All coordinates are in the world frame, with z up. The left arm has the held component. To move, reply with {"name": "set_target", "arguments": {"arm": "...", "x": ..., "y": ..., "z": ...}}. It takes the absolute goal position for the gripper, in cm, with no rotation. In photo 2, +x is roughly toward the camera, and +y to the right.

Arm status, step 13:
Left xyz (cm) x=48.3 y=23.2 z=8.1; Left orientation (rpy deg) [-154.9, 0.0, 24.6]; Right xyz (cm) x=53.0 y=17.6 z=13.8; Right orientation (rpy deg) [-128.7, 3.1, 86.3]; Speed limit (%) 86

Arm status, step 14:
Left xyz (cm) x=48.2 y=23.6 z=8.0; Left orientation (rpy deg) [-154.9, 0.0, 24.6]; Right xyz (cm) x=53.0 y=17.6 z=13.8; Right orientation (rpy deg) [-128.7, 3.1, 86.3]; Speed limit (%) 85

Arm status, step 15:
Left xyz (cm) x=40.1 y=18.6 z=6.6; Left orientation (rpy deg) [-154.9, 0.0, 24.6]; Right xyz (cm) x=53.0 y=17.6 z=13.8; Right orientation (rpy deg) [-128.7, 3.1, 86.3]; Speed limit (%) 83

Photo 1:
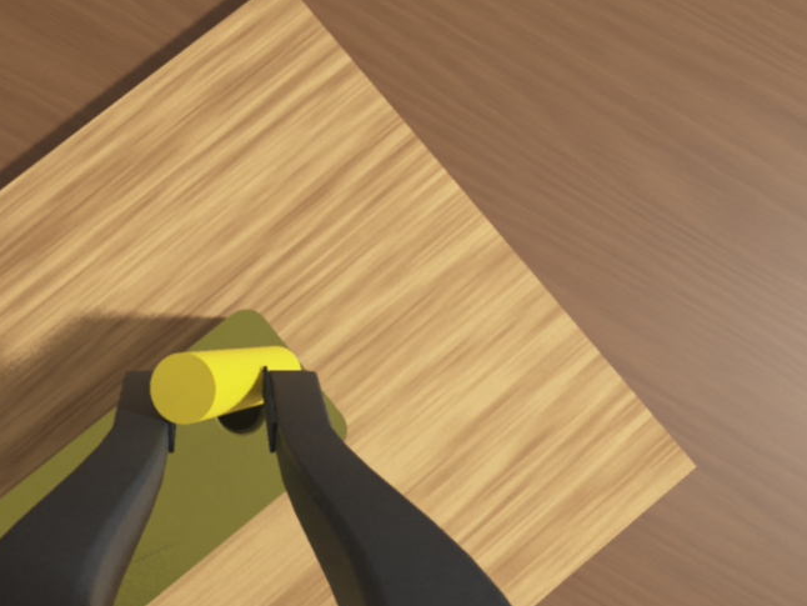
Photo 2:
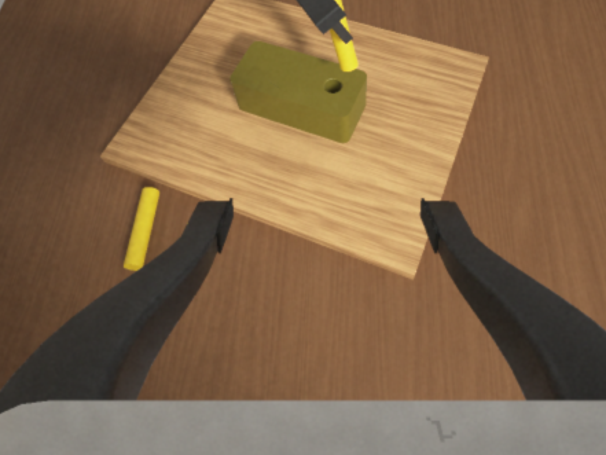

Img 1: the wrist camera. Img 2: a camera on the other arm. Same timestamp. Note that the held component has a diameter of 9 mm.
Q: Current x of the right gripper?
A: 53.0
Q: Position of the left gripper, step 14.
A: x=48.2 y=23.6 z=8.0
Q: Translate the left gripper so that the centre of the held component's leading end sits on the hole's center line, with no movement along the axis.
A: {"name": "set_target", "arguments": {"arm": "left", "x": 39.9, "y": 17.7, "z": 6.6}}
